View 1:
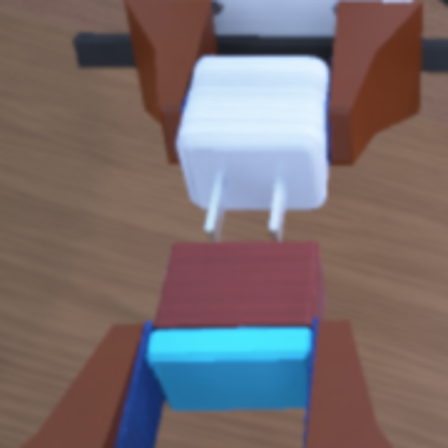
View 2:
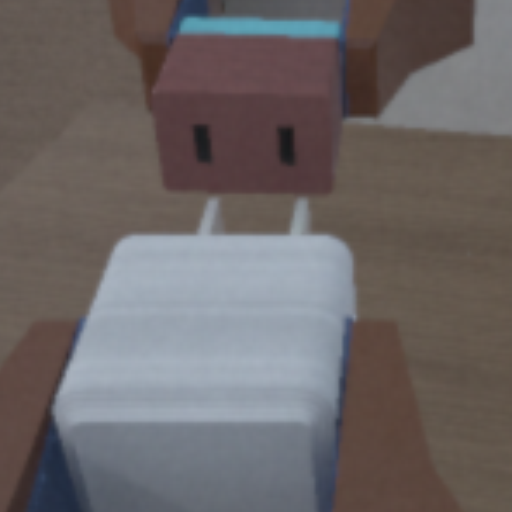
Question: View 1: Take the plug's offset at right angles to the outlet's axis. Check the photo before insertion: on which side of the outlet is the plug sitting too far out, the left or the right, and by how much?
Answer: The left, 2.7 mm
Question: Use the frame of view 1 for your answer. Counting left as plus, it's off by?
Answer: 2.7 mm
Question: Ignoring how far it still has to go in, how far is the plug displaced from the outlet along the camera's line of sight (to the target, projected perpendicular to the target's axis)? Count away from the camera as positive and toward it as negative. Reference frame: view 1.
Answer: +5.0 mm
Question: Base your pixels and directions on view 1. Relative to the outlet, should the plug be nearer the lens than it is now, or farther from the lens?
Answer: Nearer
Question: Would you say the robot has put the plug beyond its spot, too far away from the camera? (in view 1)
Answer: Yes
